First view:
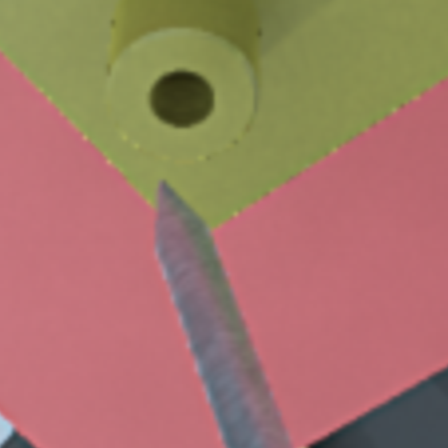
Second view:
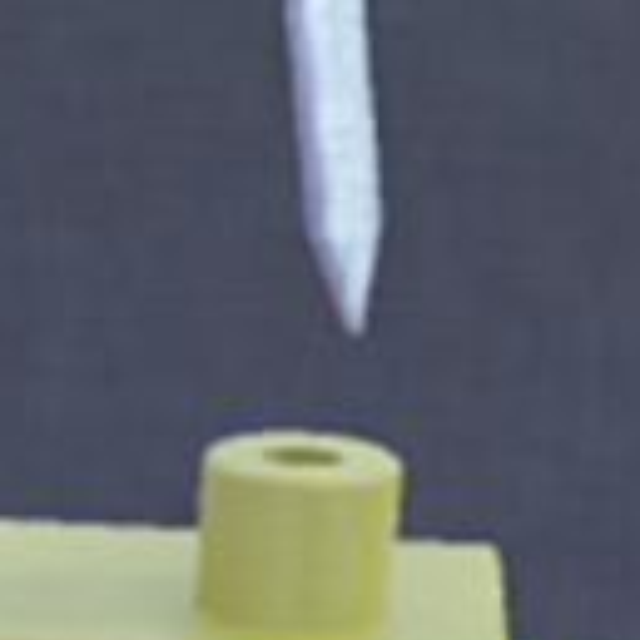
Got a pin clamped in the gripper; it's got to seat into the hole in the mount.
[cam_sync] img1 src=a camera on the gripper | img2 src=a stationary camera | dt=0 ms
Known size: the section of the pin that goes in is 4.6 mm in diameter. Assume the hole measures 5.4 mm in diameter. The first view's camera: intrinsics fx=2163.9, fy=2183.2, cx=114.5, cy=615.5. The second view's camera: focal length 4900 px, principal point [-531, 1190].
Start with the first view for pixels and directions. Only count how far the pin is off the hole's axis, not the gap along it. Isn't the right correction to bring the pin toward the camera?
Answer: Yes

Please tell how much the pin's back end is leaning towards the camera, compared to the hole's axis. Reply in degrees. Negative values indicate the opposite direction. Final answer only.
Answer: -3

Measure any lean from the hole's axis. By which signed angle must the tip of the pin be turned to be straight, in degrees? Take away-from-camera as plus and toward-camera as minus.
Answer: +3°

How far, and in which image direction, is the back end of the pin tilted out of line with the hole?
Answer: 16° to the right
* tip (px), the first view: [162, 184]
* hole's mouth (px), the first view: [181, 99]
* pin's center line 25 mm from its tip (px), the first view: [242, 403]
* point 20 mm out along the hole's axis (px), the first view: [172, 251]
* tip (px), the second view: [353, 333]
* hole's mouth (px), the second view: [302, 456]
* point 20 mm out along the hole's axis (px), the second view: [326, 147]
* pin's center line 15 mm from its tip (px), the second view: [332, 96]
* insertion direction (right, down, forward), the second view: [-0.01, 0.92, 0.39]
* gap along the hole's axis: 8 mm
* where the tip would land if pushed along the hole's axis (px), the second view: [343, 454]
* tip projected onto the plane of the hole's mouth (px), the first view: [165, 126]

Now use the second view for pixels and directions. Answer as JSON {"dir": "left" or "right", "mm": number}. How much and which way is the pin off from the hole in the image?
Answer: {"dir": "right", "mm": 3}
